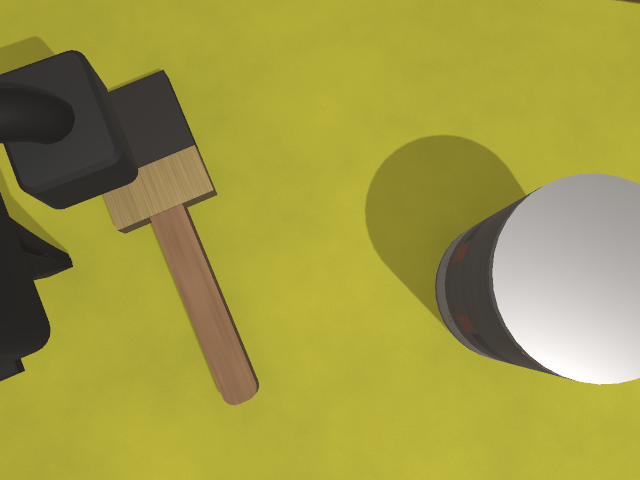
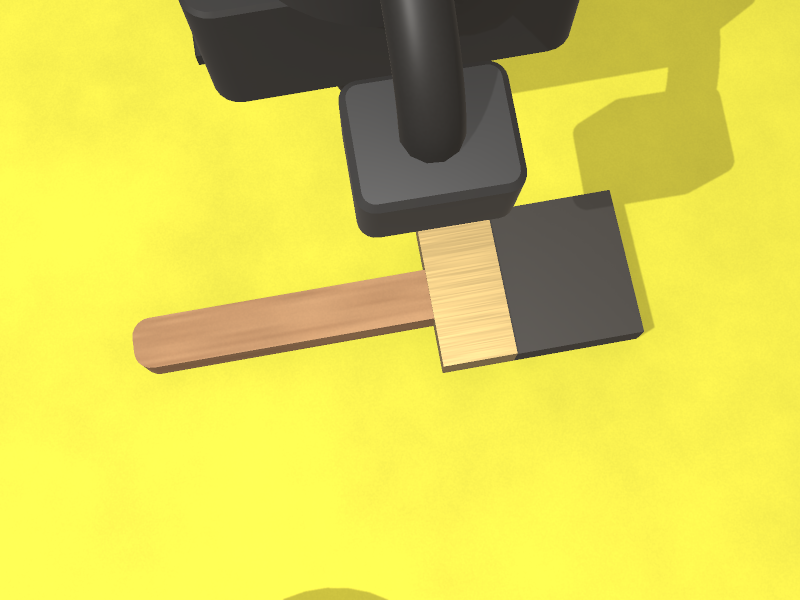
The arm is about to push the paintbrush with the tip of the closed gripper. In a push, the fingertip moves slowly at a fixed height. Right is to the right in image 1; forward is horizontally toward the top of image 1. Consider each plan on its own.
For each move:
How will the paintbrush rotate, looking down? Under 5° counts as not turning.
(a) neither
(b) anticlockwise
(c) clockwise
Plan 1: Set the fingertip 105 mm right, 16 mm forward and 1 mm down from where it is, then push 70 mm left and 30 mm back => c
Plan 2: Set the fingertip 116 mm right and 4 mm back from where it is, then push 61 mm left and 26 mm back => c
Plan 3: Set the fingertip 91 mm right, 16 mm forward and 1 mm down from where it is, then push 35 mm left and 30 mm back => c
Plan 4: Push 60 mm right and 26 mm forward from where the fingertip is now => b
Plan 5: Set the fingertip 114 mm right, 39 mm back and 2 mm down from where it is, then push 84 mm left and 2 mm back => c
